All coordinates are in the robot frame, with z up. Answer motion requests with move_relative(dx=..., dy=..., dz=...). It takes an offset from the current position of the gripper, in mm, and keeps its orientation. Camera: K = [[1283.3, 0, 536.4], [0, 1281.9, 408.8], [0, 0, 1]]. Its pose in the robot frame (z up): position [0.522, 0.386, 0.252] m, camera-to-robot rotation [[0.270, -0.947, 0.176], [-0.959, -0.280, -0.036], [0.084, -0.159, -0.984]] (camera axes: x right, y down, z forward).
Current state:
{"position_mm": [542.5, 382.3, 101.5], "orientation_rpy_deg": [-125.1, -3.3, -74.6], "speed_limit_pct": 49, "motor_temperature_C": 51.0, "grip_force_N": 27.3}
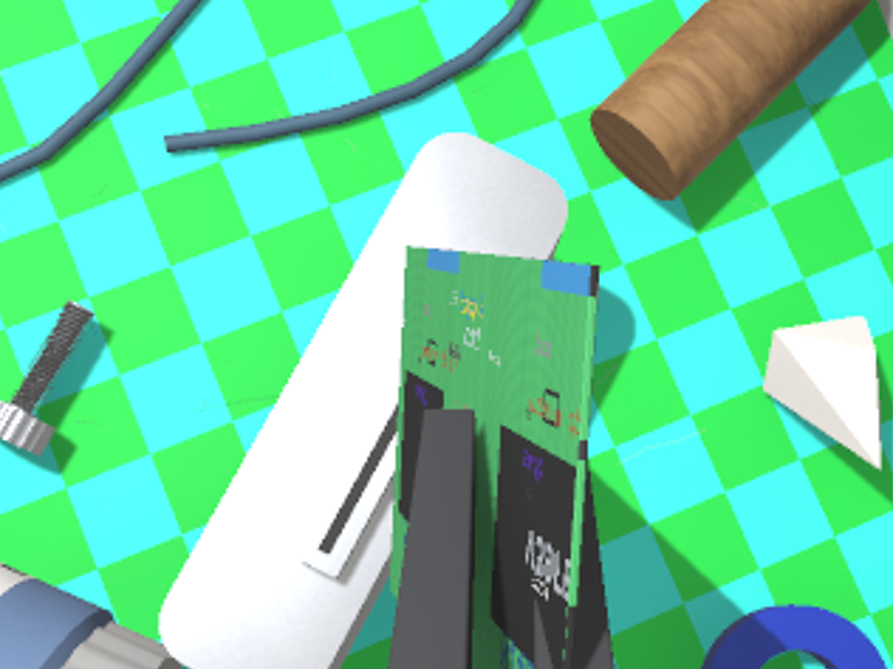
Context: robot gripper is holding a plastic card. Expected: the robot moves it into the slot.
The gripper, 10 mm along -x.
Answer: move_relative(dx=-10.0, dy=0.0, dz=0.0)
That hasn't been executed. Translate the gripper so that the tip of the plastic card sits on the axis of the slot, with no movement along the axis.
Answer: move_relative(dx=4.5, dy=0.6, dz=0.0)
